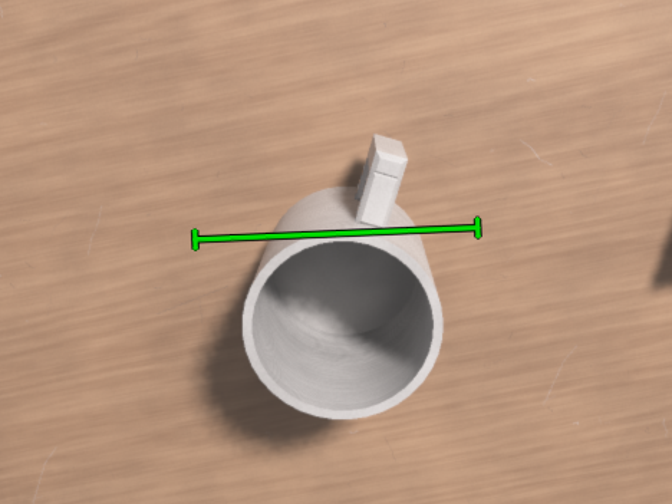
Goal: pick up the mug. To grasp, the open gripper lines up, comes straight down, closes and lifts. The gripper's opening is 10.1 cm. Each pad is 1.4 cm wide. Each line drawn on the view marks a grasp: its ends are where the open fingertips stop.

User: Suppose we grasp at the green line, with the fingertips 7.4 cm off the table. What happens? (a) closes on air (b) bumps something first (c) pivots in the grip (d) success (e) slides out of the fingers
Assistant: e
